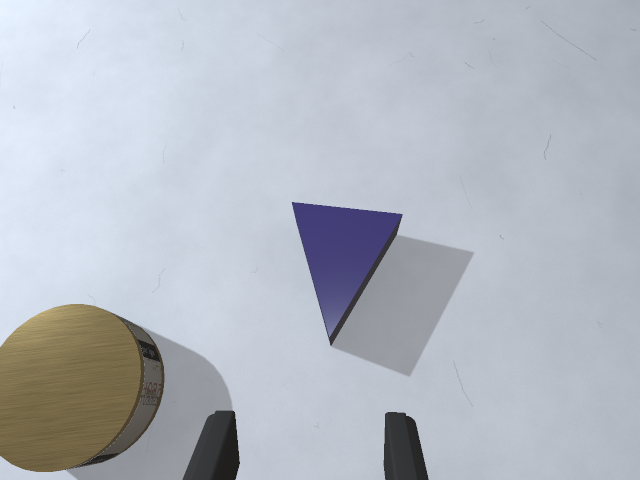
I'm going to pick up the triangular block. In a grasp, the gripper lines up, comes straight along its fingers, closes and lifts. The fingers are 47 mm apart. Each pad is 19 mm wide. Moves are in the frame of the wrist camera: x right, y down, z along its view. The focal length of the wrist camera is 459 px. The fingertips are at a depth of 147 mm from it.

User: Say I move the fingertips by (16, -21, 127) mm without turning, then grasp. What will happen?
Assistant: It's held firmly, and lifts cleanly.
